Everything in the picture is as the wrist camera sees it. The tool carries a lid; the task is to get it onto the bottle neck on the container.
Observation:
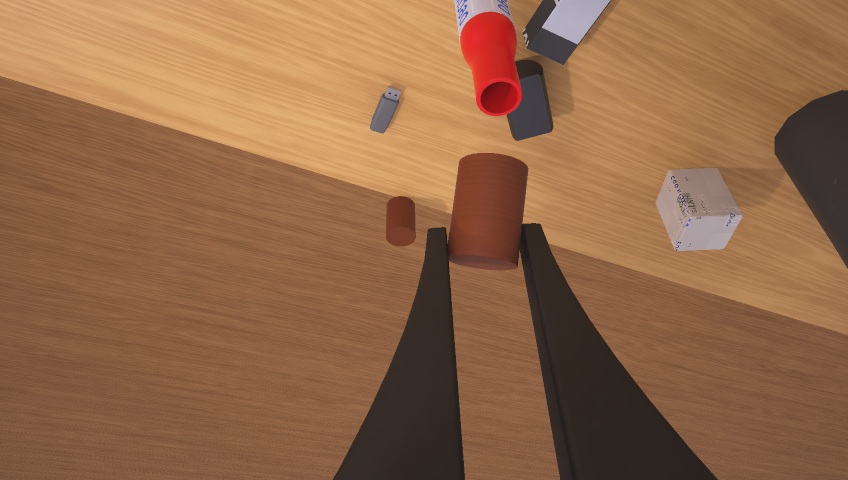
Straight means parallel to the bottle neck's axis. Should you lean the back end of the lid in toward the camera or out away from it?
toward

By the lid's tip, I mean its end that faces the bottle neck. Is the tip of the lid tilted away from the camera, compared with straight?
No
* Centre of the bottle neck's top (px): (499, 97)
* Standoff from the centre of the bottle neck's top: 41.0 mm

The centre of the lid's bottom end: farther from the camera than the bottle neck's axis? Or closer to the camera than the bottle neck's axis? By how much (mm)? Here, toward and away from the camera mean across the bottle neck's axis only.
Closer, 7.4 mm
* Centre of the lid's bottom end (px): (493, 165)

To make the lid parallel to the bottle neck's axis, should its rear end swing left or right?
Right

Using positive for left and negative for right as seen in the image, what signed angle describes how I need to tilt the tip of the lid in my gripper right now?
16°
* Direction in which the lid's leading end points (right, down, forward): [0.14, -0.97, 0.20]

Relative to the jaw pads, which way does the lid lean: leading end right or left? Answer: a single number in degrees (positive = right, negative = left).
11
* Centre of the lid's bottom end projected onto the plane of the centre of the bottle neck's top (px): (480, 83)
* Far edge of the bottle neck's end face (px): (502, 116)
